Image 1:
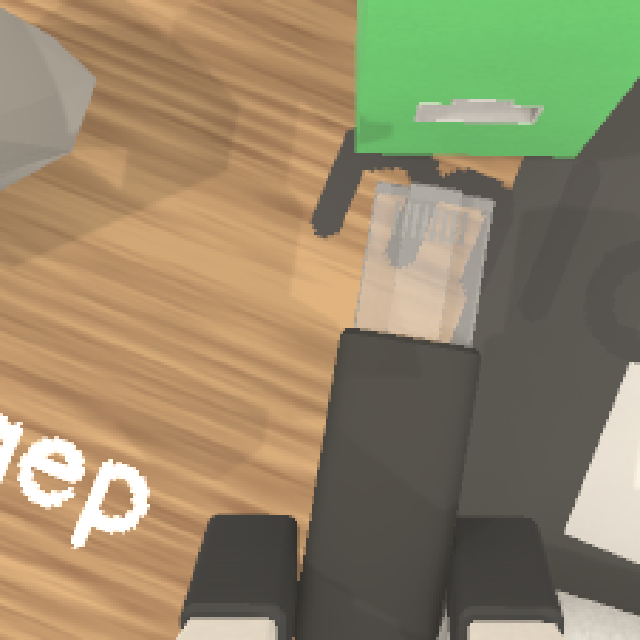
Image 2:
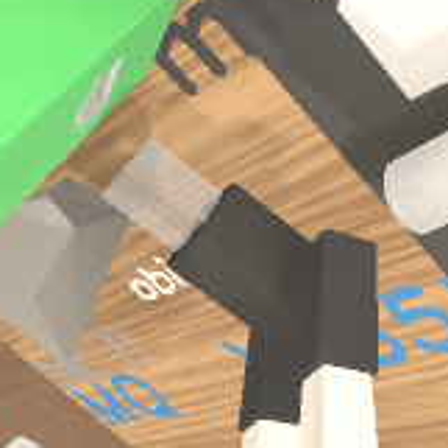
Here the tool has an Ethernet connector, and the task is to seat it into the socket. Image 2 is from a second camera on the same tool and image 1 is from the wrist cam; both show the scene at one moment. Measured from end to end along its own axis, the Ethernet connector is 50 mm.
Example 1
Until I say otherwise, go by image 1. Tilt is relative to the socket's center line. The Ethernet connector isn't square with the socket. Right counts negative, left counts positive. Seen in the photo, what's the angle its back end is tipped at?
8°
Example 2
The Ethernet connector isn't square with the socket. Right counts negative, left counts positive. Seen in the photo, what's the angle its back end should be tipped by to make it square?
-8°
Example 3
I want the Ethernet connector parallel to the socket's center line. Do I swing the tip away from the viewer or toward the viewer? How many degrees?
1° toward
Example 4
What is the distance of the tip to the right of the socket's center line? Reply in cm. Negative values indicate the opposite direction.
-0.4
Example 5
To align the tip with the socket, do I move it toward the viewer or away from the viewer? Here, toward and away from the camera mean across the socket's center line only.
Away
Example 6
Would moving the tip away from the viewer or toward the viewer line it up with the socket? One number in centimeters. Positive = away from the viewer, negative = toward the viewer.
0.6
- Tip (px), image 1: (434, 195)
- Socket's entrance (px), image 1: (478, 113)
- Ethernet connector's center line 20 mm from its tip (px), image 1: (402, 393)
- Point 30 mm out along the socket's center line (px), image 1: (476, 401)
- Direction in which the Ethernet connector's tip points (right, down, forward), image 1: [0.16, -0.98, 0.08]
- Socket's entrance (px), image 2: (100, 94)
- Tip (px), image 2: (125, 166)
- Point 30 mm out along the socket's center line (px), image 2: (257, 193)
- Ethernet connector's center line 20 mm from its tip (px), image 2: (223, 240)
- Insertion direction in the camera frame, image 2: [-0.83, -0.55, -0.09]
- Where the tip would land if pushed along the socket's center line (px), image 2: (72, 133)
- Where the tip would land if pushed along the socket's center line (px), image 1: (435, 99)
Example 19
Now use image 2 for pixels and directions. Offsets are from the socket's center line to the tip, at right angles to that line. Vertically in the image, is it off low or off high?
Low
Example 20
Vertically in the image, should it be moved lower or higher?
Higher
